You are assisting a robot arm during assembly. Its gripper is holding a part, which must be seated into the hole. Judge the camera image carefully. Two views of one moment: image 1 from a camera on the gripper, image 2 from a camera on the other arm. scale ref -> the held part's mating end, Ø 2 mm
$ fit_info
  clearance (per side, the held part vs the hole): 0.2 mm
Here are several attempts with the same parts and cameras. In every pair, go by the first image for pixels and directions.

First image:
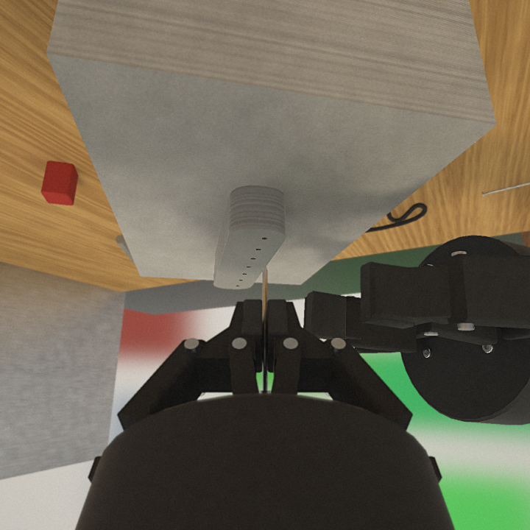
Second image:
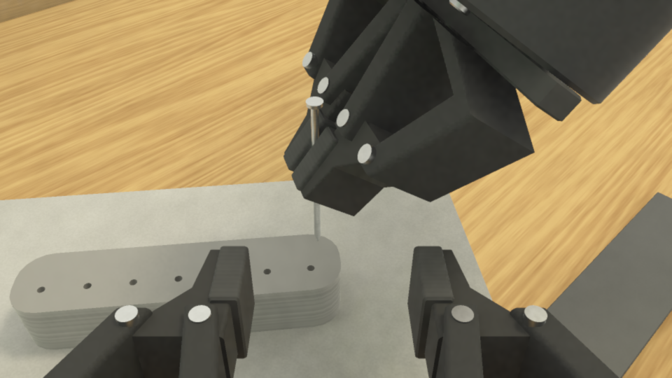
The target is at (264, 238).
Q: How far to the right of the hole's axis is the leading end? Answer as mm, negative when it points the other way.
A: 0.1
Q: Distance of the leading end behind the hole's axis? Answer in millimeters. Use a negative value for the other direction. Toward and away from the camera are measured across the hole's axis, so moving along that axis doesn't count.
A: -2.5
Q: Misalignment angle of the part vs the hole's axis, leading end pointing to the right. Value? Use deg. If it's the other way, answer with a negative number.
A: 0
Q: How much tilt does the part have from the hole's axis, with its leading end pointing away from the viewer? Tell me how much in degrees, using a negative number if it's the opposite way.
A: 0
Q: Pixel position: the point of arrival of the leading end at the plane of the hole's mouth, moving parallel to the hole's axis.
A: (264, 236)

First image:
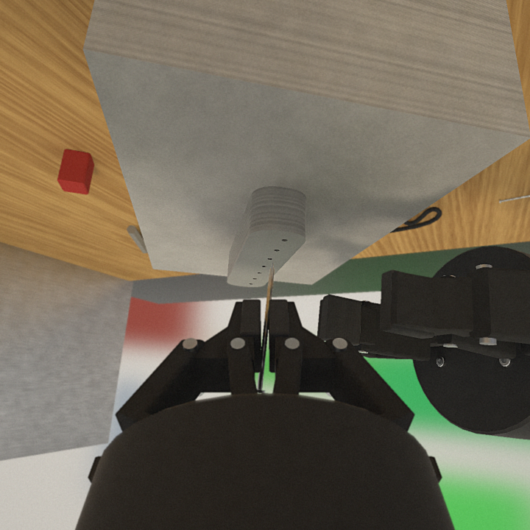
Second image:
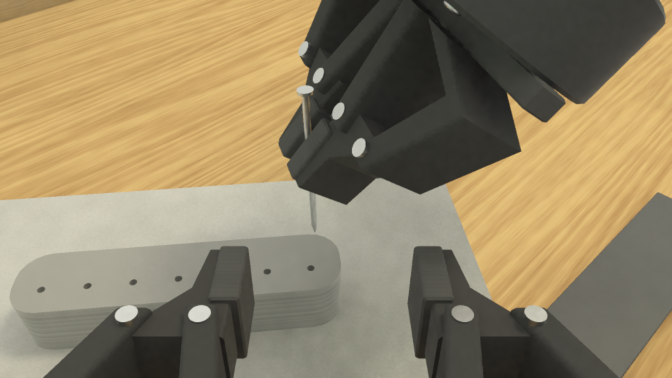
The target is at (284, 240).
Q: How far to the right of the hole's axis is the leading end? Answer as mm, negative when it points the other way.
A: -4.4
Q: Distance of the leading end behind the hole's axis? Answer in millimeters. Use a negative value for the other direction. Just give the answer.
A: -3.0
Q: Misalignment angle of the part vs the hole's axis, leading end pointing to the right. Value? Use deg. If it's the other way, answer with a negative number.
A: 3
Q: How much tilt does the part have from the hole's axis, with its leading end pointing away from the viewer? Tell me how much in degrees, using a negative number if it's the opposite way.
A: -1
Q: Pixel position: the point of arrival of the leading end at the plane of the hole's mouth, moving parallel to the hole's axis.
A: (273, 237)

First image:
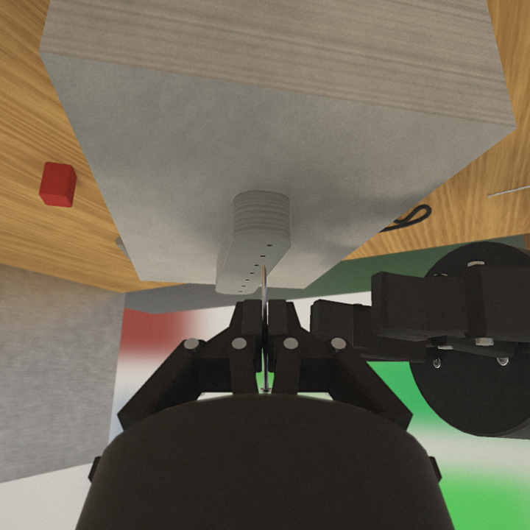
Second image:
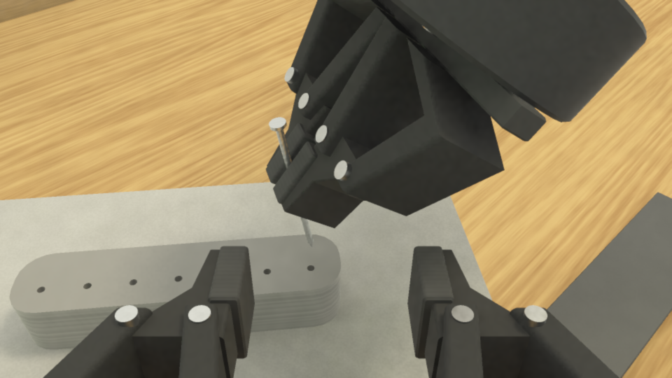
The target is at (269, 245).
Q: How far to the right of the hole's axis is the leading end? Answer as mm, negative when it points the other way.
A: -2.4
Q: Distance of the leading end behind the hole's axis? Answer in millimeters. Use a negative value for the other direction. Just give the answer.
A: -1.3
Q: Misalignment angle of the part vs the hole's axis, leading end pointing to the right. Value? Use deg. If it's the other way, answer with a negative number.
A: -1
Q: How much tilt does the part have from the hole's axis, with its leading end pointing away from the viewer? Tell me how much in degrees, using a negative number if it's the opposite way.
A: -10
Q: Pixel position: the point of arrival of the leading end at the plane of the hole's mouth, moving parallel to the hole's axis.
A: (263, 244)

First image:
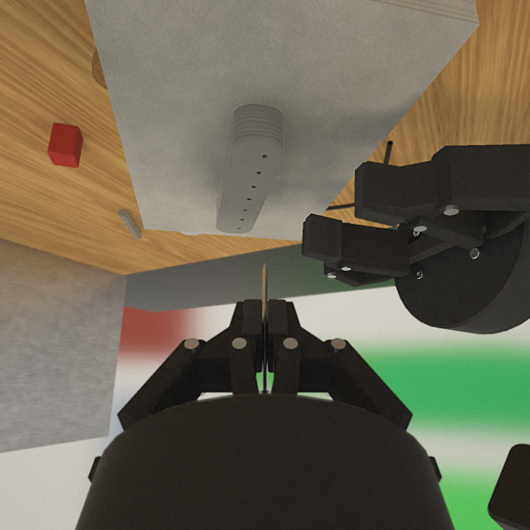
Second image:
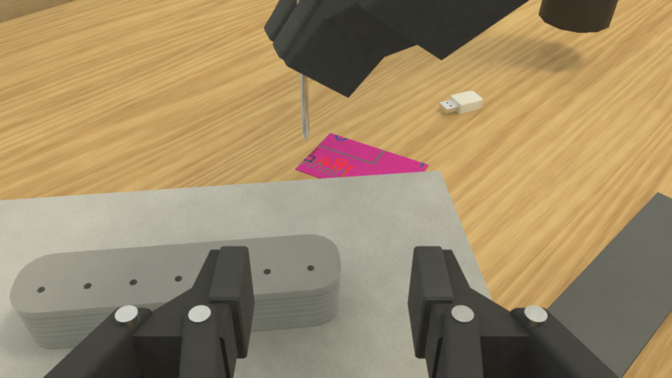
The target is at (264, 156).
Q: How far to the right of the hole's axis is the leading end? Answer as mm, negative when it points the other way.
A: 0.0
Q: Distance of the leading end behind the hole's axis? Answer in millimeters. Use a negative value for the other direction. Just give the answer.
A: 0.0
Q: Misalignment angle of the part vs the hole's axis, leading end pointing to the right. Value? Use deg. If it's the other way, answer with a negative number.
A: 0
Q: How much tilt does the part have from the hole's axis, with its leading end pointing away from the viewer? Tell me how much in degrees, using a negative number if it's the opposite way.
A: 0
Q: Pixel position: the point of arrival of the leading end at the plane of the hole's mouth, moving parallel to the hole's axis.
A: (264, 156)

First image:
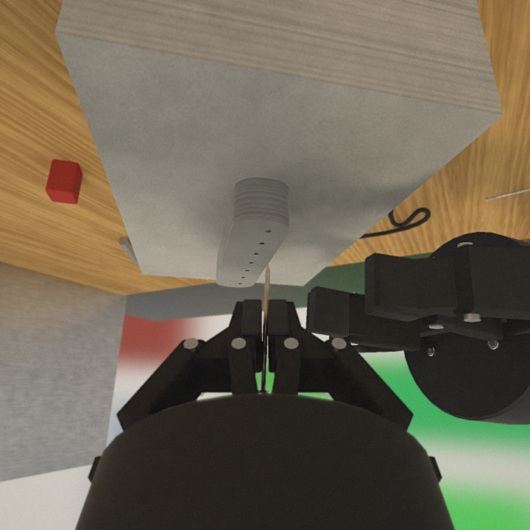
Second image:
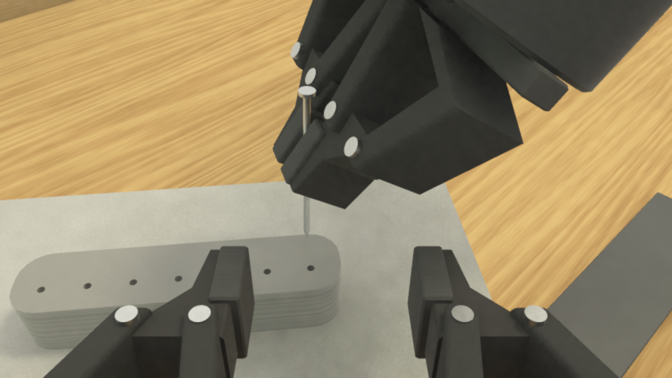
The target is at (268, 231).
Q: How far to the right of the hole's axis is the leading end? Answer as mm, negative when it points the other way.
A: 0.0
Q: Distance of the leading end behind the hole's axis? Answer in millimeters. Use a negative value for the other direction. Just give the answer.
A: 0.9
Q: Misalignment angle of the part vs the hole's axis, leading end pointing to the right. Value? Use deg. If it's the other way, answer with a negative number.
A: 1
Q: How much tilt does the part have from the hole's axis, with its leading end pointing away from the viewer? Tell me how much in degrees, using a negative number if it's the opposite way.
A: 2
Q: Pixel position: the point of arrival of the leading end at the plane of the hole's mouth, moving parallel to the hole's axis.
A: (268, 232)
